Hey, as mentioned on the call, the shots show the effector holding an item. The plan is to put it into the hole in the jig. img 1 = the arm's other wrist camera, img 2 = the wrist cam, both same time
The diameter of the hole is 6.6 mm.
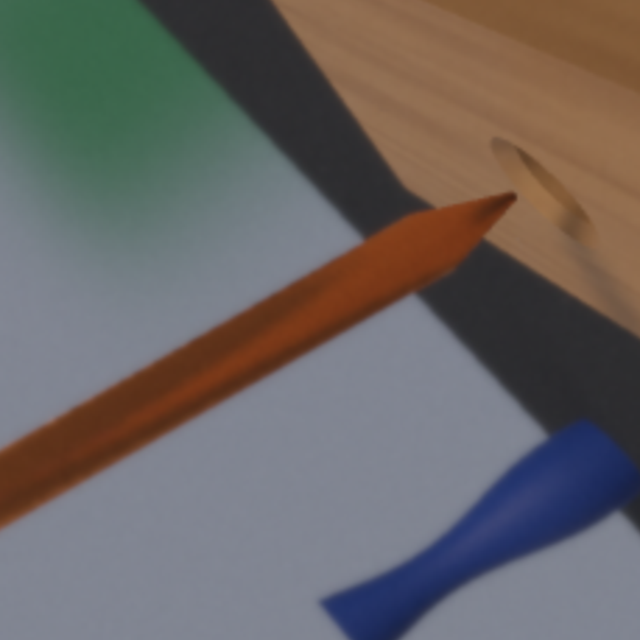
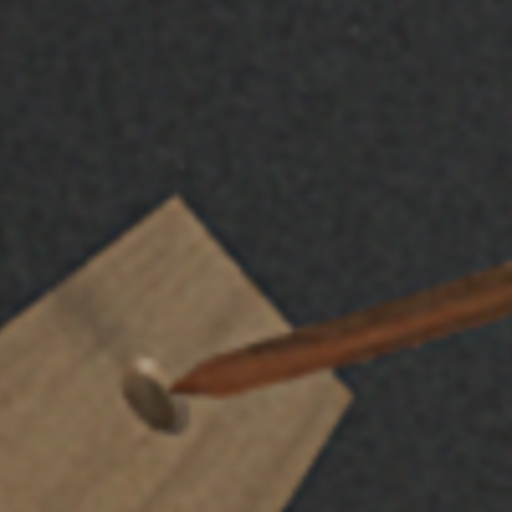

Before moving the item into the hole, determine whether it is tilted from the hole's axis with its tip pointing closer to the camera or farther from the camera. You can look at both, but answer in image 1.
Farther

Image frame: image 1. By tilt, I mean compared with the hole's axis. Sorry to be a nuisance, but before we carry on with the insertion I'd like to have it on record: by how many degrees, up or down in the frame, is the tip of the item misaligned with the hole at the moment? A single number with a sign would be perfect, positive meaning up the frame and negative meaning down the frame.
-5.1°

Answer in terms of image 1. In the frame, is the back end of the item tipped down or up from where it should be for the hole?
up

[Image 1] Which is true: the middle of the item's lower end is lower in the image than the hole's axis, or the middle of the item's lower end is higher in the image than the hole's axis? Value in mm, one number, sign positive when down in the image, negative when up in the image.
-0.8

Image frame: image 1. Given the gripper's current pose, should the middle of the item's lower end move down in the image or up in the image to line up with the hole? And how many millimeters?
Down, 0.8 mm
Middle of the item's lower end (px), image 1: (513, 195)
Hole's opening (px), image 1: (544, 192)
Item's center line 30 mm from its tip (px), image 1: (95, 435)
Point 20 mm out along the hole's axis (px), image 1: (267, 389)
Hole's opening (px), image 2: (154, 395)
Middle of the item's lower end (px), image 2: (170, 390)
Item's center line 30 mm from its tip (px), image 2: (428, 314)
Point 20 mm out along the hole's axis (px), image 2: (297, 284)
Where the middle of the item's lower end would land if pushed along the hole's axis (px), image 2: (161, 396)
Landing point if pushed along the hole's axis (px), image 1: (532, 182)
